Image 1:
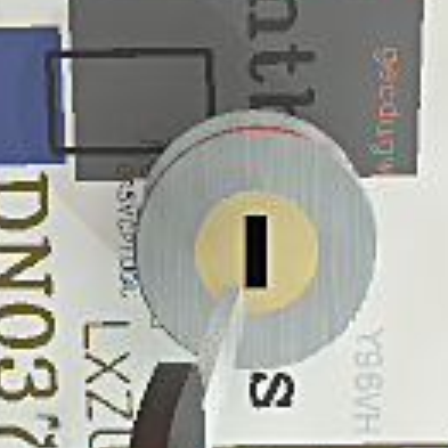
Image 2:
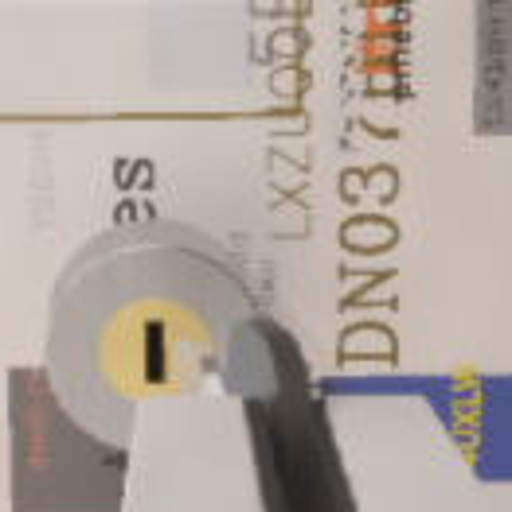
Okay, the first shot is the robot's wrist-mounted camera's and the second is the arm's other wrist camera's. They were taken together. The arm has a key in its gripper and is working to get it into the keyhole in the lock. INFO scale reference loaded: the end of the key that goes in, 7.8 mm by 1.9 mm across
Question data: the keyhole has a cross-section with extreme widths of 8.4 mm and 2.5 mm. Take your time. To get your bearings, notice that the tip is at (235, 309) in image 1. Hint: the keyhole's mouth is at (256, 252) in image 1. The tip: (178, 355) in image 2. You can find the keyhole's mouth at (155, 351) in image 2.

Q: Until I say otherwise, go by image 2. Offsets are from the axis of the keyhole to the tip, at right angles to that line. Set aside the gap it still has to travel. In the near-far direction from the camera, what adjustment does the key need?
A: Move it farther from the camera.
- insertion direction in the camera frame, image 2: [0.00, -0.18, 0.98]
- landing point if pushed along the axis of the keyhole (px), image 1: (233, 284)
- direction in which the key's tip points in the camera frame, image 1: [0.15, -0.51, 0.85]
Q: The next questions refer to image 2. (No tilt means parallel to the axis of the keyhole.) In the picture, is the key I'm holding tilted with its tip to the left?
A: Yes
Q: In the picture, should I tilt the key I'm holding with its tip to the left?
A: No
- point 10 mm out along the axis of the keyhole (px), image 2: (156, 380)
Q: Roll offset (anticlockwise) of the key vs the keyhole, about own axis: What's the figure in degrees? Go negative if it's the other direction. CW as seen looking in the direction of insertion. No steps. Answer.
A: -1
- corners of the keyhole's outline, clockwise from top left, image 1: (245, 215), (267, 214), (267, 289), (245, 289)
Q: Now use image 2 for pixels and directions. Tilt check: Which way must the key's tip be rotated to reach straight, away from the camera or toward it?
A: The tip must be rotated 8° toward the camera.
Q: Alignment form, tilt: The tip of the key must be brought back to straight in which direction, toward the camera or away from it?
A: The tip must be brought back 8° toward the camera.
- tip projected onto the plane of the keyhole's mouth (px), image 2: (175, 324)
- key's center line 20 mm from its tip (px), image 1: (209, 390)
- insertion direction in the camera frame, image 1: [0.00, -0.39, 0.92]
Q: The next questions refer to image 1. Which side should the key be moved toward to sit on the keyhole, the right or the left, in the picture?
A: right
